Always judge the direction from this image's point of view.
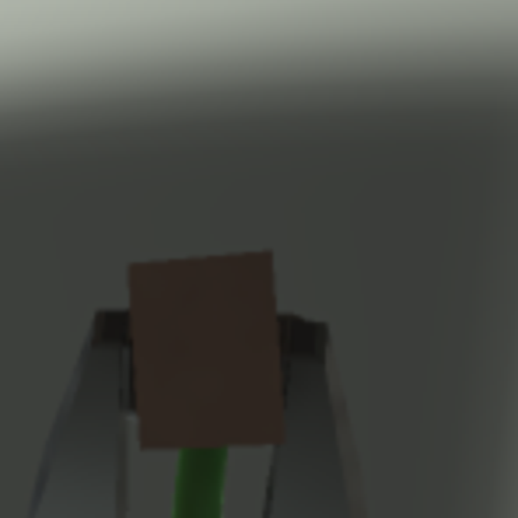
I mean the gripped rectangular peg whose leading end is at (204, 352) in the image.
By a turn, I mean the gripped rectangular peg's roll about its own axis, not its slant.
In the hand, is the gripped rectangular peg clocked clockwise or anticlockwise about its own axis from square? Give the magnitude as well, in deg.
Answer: Anticlockwise, 8.5°
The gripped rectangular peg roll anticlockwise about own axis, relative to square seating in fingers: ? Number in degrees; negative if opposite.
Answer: 8.5
